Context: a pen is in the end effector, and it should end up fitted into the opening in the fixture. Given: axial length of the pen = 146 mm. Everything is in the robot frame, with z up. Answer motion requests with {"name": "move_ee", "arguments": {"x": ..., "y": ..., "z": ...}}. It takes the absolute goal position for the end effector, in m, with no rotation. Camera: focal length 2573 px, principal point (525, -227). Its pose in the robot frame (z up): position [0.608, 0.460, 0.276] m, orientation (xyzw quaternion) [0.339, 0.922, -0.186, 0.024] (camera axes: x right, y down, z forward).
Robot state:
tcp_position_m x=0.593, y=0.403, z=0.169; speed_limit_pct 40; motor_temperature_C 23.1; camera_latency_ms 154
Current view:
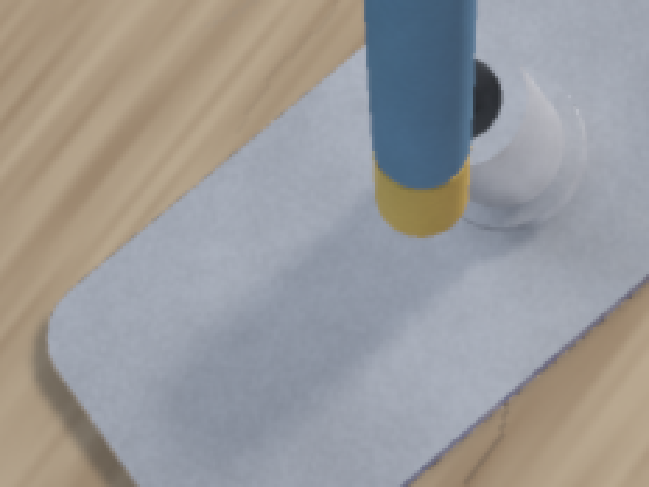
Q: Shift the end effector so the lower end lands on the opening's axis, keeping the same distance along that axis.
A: {"name": "move_ee", "arguments": {"x": 0.586, "y": 0.390, "z": 0.169}}

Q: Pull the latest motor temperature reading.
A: 23.1 C
